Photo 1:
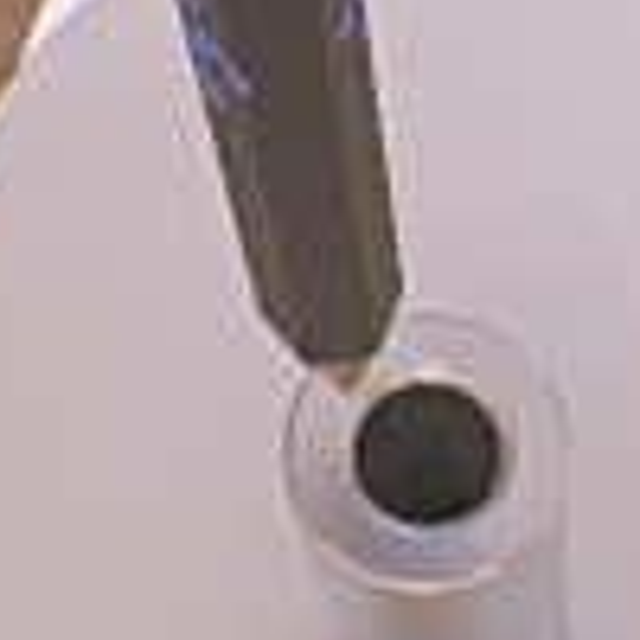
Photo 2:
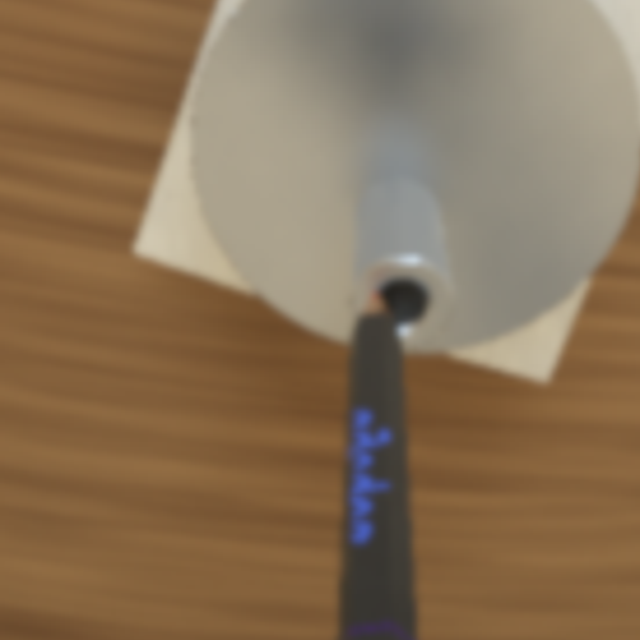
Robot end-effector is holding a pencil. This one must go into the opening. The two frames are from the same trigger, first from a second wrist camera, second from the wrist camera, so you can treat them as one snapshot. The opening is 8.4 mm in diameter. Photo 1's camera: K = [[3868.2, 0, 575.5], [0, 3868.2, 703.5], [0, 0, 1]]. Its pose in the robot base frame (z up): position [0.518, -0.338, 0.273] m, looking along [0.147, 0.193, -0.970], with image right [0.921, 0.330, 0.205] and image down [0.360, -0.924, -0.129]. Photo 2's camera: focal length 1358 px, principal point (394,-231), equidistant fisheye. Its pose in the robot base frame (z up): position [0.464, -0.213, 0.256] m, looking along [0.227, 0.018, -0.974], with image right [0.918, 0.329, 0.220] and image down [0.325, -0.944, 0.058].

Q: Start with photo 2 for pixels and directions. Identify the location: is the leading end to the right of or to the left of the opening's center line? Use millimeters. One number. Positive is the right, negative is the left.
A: -4.0
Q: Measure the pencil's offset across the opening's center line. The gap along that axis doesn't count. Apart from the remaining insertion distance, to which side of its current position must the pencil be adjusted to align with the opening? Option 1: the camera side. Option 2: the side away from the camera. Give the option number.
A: 2
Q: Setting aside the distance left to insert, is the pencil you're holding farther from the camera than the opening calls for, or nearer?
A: Nearer
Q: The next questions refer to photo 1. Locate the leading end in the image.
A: (349,387)
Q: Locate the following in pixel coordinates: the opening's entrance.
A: (426,449)
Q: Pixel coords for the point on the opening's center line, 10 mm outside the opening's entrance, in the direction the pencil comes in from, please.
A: (419,398)
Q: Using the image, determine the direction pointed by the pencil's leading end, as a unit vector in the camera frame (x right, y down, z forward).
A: [0.00, 0.20, 0.98]
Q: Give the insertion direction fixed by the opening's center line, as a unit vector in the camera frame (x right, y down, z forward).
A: [0.00, 0.20, 0.98]
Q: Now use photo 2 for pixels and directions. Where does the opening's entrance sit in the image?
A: (402,304)
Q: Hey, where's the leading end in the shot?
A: (375,294)
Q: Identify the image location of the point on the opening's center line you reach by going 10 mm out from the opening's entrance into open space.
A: (403,328)
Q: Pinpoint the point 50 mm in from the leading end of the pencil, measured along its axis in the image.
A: (376,443)
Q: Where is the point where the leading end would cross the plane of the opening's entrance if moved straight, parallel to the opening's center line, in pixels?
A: (375,288)
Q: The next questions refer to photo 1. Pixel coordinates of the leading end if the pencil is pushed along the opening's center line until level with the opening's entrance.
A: (351,401)
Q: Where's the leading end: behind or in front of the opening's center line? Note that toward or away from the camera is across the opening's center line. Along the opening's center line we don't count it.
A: behind
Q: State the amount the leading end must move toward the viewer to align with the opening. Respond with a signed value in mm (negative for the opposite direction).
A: 3.4
